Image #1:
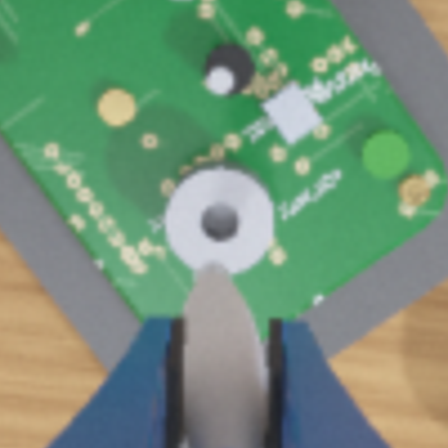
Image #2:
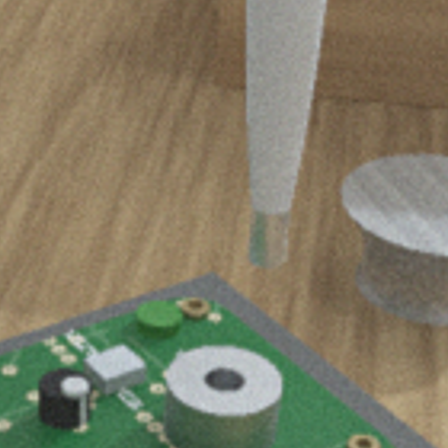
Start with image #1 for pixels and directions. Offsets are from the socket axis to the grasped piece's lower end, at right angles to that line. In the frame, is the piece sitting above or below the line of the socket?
Below

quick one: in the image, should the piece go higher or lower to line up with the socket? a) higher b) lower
a

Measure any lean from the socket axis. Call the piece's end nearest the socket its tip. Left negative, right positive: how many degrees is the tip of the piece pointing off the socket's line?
-1.8°

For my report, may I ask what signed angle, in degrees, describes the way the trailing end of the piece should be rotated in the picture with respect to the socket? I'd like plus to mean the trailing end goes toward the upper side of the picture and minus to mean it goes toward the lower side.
-2.1°

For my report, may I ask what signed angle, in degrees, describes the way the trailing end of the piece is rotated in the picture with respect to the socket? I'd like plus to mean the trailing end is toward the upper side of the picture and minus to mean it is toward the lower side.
+2.1°
